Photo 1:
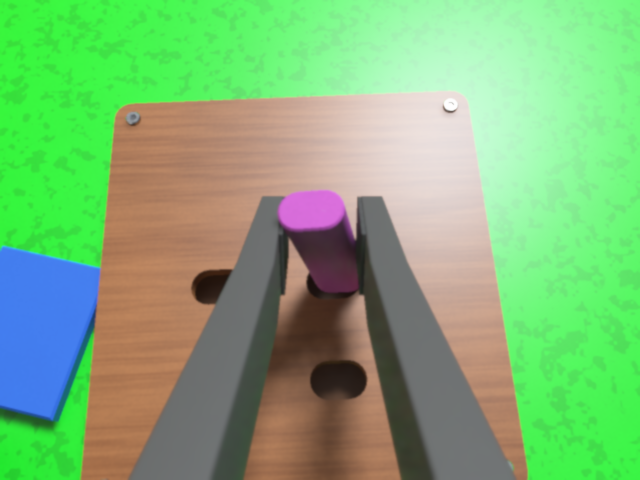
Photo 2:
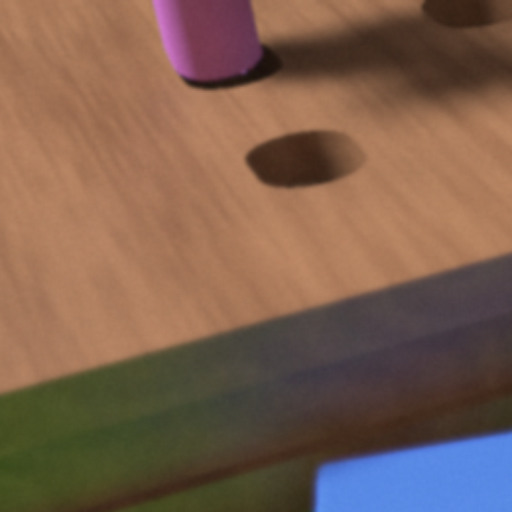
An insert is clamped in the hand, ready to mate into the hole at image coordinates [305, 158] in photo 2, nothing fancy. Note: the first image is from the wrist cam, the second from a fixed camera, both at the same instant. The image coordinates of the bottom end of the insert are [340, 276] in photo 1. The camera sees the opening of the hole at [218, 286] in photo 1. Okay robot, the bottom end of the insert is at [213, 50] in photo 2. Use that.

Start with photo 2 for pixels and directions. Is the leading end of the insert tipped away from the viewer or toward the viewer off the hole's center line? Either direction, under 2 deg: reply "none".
Away

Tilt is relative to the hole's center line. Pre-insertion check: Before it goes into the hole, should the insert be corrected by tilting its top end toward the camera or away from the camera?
Its top end should be tilted 9.5° away from the camera.

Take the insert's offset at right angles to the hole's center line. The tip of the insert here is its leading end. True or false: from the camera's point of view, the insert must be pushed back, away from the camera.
False

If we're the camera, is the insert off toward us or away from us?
away from us

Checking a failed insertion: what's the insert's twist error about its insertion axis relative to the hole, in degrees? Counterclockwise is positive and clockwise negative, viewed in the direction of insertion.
-2.7°

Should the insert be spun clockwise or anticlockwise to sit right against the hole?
anticlockwise
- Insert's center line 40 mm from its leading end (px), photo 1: [311, 211]
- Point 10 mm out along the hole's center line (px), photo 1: [211, 274]
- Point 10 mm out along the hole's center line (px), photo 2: [280, 44]
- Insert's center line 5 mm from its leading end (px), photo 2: [202, 2]
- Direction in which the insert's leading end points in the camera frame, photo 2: [0.07, 0.78, 0.62]
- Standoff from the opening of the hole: 1.1 mm
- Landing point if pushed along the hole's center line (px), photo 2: [216, 62]
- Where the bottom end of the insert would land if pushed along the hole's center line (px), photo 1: [340, 278]

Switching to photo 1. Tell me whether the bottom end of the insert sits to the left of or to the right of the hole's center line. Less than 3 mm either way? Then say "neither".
Right

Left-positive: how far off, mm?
-30.3 mm
